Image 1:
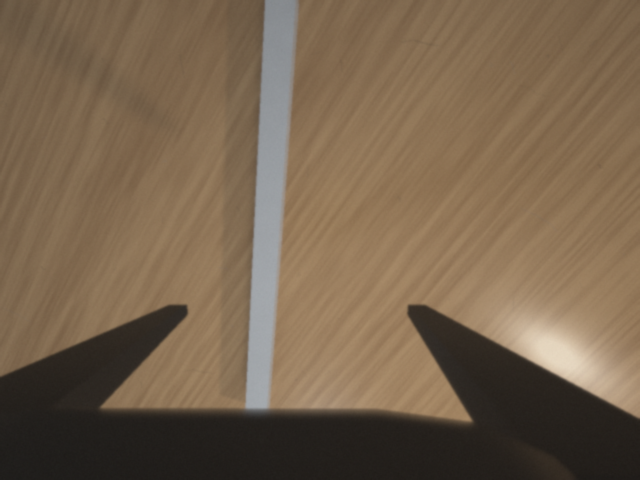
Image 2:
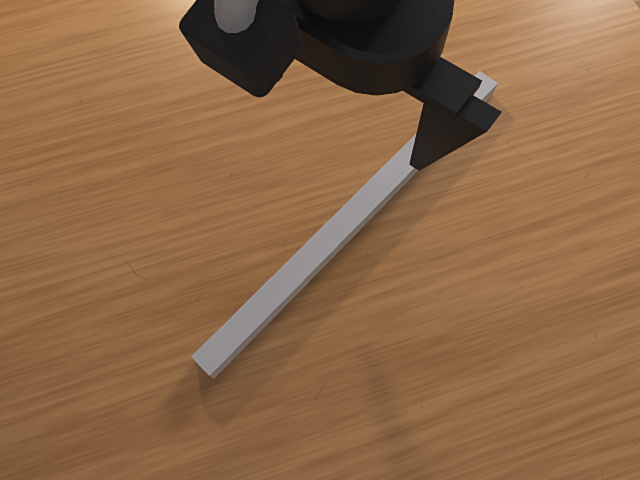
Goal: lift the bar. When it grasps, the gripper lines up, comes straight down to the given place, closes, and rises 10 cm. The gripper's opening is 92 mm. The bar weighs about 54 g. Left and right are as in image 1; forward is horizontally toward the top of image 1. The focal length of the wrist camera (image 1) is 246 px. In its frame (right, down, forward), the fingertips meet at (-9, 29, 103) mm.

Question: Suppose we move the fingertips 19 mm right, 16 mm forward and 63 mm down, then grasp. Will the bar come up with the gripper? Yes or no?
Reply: No
